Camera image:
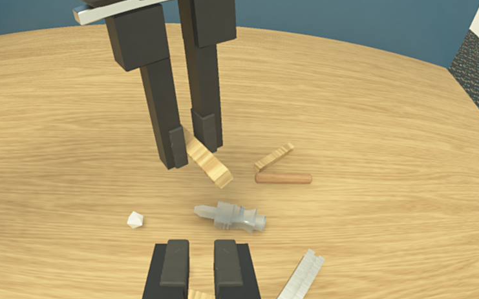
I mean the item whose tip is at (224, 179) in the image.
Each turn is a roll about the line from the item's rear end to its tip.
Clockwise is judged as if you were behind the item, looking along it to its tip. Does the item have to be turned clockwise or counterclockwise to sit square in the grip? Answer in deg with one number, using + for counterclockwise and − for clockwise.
22.0
